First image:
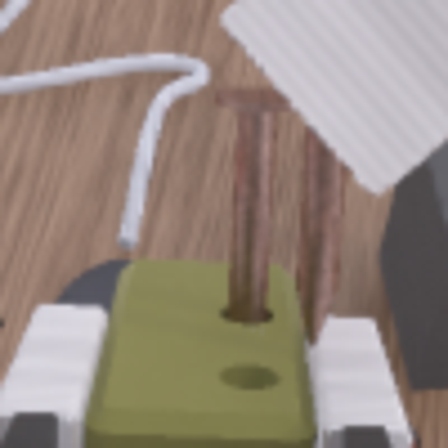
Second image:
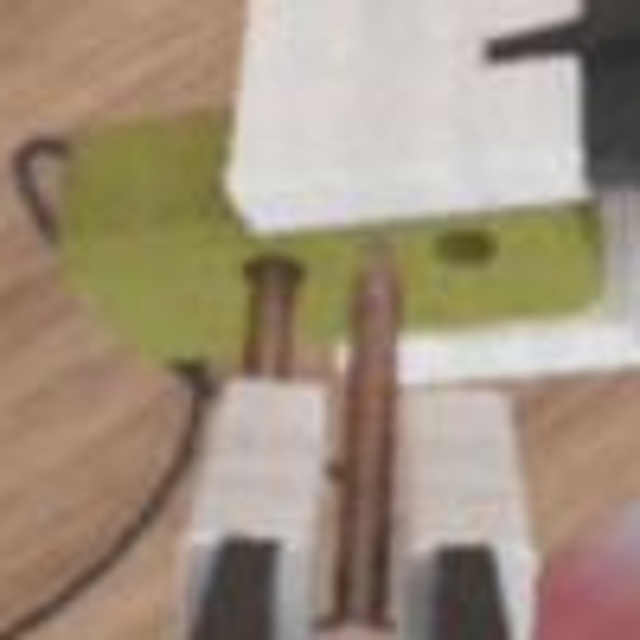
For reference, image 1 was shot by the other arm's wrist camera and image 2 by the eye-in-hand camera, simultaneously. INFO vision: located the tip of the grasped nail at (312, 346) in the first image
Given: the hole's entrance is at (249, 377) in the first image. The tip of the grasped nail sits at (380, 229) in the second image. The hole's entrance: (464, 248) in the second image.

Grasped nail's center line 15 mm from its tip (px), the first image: (321, 218)
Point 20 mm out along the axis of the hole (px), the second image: (461, 433)
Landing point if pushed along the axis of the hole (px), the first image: (311, 357)
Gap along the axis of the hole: 1.4 mm
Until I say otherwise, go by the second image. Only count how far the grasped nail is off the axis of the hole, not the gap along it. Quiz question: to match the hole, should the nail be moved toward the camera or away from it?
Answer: Away from it
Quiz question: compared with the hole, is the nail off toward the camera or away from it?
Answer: Toward it
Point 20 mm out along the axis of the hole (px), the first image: (259, 198)
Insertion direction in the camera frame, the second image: [0.02, -0.83, 0.55]
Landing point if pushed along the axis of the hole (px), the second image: (380, 217)
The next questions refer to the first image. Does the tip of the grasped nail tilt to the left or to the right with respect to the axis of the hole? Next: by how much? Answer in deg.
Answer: 0 degrees
